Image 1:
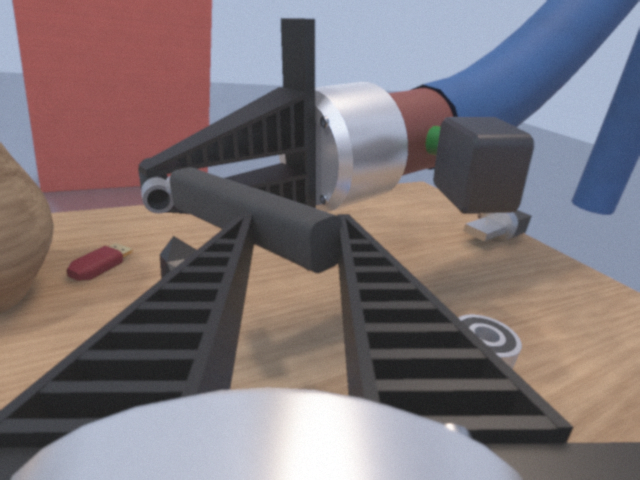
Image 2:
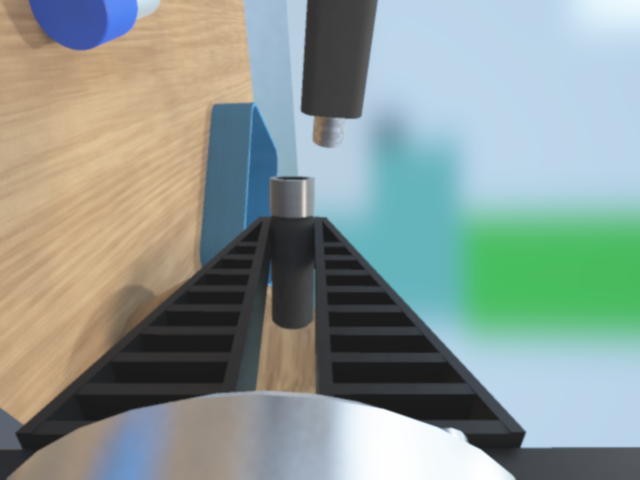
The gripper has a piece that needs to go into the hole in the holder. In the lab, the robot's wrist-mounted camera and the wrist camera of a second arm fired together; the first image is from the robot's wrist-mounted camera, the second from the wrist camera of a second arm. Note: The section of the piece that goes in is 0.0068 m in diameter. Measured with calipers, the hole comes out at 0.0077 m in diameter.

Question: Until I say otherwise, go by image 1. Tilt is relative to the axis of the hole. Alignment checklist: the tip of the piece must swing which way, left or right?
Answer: right

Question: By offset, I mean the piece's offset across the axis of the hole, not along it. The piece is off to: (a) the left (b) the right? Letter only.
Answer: b

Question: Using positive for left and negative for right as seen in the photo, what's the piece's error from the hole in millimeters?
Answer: -6.4 mm

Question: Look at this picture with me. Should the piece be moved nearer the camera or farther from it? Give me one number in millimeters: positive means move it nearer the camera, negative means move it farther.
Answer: -7.2 mm

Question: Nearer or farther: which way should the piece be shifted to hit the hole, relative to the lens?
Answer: Farther

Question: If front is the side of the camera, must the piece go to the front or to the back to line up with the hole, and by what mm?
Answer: To the back, 7.2 mm.
